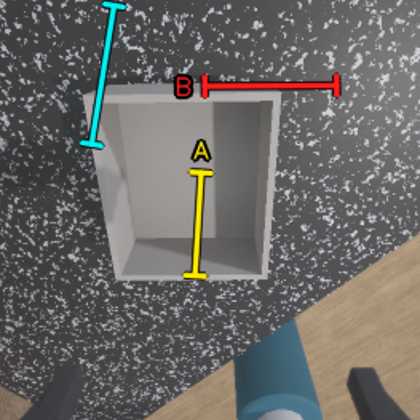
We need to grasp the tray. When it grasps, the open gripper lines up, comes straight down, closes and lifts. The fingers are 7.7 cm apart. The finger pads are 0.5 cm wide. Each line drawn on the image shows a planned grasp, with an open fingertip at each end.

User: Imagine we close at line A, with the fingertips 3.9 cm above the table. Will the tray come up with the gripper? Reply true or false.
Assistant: true
